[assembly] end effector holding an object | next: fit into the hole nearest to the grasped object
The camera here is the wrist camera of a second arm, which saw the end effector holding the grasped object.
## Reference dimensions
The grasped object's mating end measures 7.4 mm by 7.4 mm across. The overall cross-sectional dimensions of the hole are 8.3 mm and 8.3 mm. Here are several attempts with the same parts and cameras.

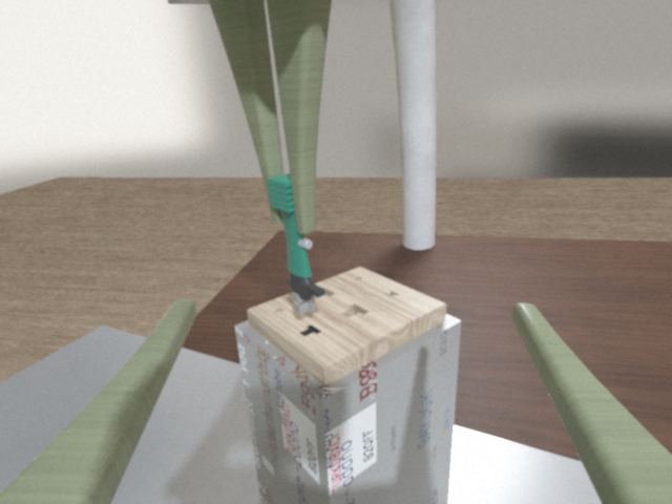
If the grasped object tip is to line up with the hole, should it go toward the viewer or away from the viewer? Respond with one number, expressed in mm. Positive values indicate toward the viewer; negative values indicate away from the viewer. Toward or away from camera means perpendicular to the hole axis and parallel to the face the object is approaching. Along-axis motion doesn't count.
1
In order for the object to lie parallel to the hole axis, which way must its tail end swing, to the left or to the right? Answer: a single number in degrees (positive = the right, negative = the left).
2
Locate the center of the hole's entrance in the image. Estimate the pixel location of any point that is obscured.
(309, 331)

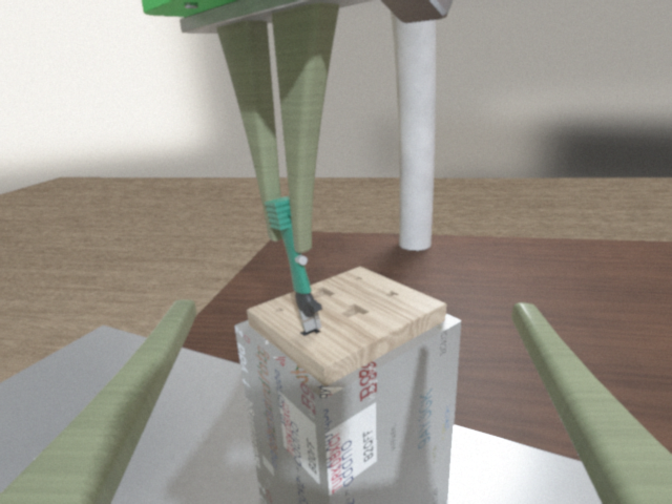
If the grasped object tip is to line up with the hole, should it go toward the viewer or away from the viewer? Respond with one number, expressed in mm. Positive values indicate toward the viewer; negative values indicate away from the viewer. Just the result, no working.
1
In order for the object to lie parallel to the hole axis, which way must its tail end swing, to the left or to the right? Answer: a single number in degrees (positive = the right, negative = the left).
8
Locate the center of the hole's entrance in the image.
(309, 331)

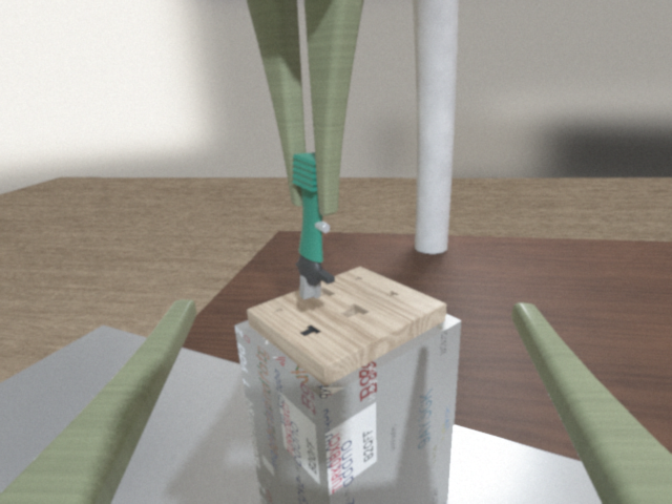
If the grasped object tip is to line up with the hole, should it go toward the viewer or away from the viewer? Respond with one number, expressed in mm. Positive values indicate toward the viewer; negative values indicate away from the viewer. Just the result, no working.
-3
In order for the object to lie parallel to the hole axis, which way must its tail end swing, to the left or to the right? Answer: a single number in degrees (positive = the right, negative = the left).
-6
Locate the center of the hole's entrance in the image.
(309, 331)

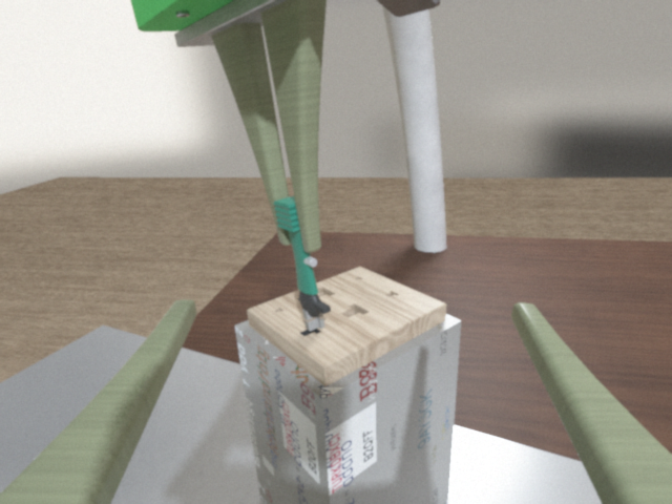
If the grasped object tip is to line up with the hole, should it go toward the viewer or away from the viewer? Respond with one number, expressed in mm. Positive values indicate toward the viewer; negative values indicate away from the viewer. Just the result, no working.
2
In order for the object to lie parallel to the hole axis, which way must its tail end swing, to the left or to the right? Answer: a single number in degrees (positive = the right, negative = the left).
5
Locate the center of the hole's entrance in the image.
(309, 331)
